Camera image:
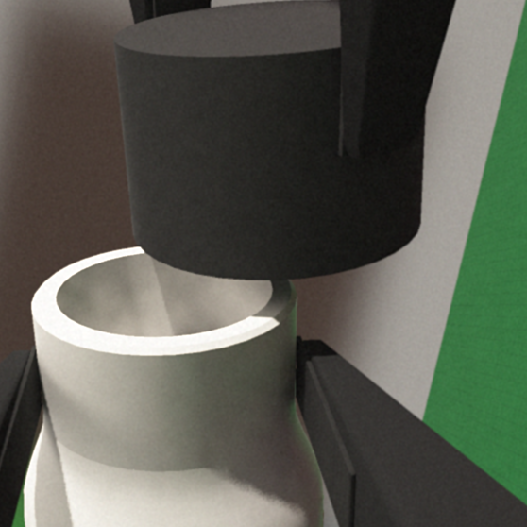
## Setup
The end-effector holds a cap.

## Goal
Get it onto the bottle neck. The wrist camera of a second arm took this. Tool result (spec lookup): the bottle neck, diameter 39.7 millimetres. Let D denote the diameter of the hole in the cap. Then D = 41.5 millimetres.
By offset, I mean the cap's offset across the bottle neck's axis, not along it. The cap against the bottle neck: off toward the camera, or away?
away

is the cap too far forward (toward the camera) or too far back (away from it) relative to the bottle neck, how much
too far back, 11 mm

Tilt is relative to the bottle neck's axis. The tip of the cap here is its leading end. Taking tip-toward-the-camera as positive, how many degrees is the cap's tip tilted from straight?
-2 degrees

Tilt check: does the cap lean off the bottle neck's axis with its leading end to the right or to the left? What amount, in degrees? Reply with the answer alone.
Right, 2°

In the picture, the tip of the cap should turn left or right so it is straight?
left

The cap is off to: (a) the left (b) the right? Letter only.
b

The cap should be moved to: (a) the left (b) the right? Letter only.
a

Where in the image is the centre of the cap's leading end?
[273, 222]

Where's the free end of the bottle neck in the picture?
[163, 289]

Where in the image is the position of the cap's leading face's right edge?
[417, 213]

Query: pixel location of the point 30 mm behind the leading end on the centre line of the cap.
[267, 25]

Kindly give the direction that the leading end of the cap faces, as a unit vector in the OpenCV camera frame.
[0.09, 0.90, 0.42]

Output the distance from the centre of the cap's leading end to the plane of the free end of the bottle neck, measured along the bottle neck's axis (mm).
7 mm

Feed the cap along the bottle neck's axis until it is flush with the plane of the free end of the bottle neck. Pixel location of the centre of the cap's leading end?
[273, 261]
